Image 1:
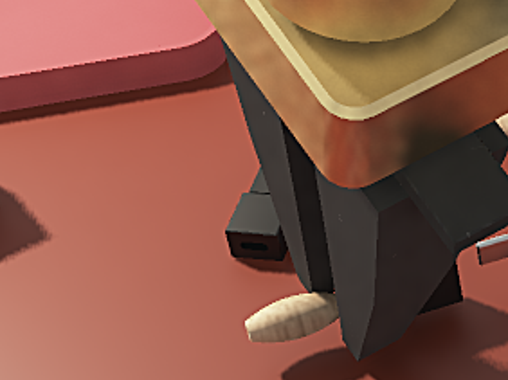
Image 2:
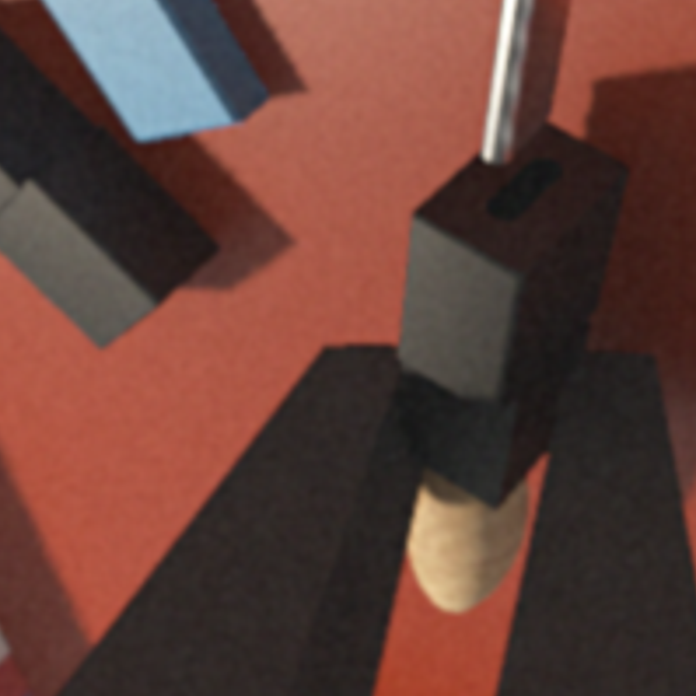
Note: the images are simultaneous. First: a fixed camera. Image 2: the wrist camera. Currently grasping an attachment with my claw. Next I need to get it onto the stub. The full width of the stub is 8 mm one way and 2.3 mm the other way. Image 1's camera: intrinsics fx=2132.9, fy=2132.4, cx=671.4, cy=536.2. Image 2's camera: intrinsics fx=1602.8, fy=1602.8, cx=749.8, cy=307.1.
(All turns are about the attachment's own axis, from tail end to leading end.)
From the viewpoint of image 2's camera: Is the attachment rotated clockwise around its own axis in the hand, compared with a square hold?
Yes

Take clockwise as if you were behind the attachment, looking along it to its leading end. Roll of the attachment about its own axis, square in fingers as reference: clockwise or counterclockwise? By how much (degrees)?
25.5° counterclockwise

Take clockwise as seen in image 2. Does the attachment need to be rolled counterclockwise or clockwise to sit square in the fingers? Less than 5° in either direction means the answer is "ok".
Counterclockwise
